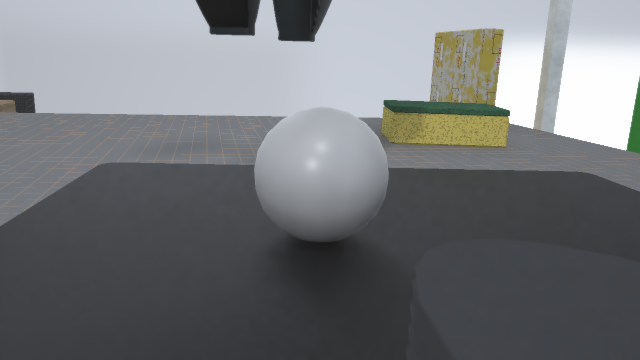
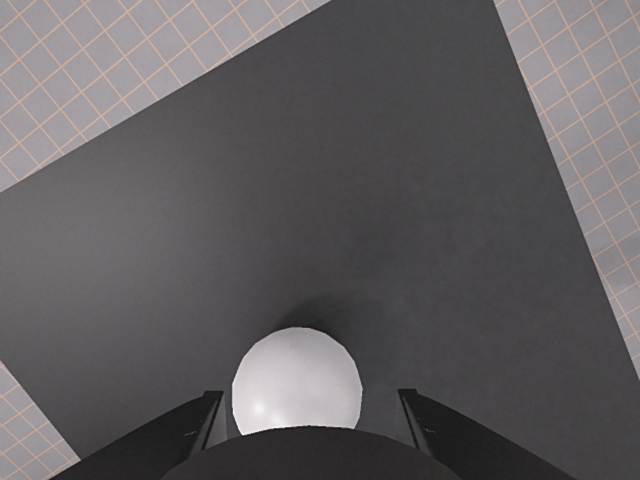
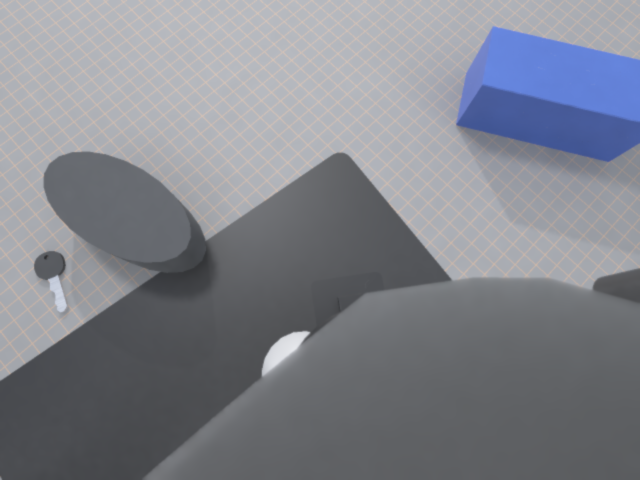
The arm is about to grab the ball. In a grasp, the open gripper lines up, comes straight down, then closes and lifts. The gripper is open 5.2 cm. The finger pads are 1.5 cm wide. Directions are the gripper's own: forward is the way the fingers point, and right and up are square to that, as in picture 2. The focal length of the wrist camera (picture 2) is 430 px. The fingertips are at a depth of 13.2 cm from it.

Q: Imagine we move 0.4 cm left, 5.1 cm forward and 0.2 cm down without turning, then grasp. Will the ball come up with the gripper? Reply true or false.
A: false

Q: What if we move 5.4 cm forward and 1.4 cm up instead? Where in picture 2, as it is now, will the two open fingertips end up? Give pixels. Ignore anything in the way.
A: [249, 304] and [372, 303]

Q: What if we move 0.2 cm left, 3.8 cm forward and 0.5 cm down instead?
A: [239, 365] and [371, 363]

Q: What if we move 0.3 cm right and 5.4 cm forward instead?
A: [258, 333] and [379, 332]

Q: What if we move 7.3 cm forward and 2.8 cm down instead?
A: [258, 367] and [364, 366]
